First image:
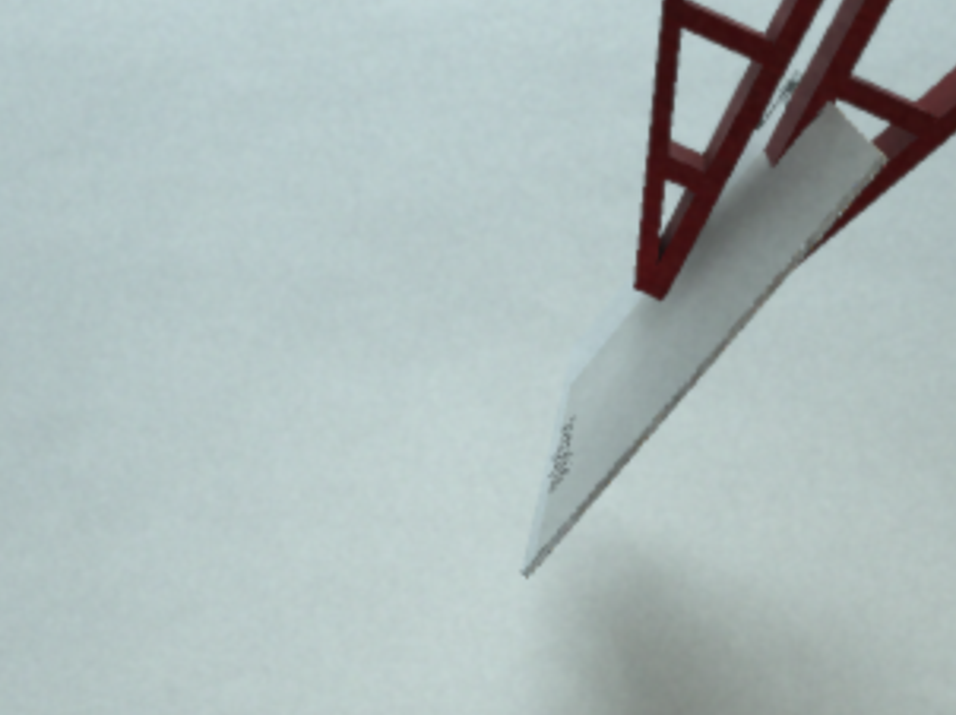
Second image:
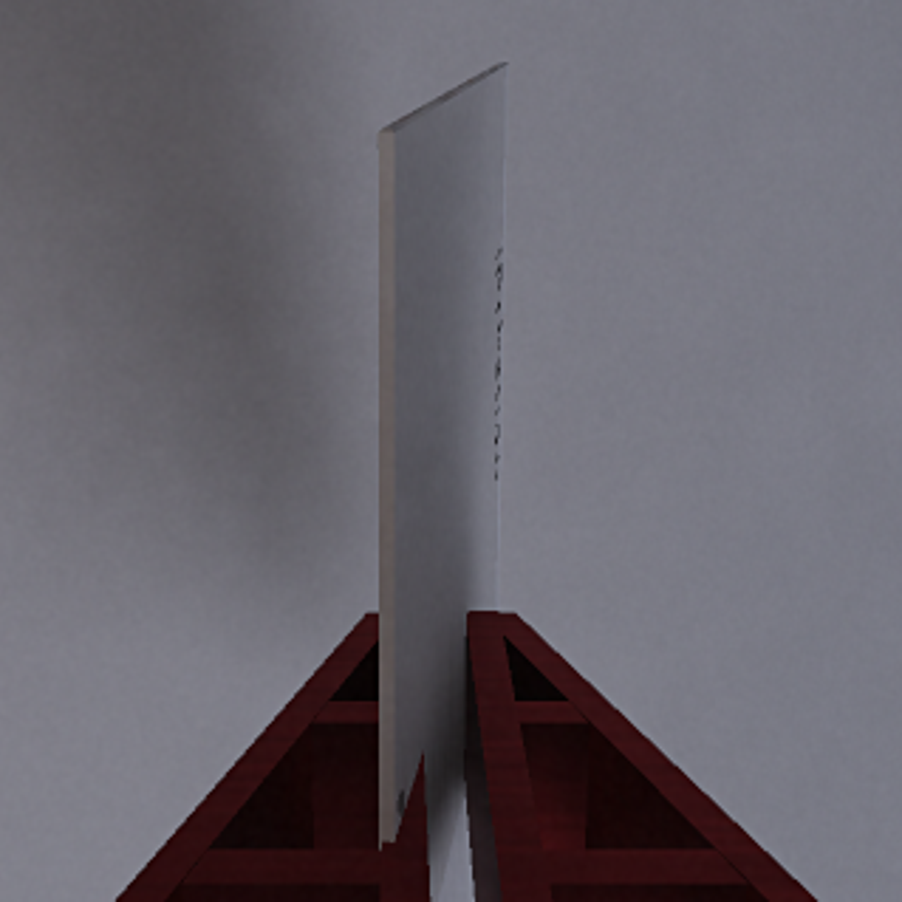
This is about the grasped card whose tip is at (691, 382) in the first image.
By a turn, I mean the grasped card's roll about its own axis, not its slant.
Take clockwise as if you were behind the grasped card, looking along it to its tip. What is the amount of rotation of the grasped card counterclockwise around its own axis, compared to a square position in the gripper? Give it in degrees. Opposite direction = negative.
12
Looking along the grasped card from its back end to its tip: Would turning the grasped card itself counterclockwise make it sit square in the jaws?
no
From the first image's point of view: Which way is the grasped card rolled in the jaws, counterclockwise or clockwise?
clockwise
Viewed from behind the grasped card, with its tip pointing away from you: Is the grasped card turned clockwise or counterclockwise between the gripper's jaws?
counterclockwise
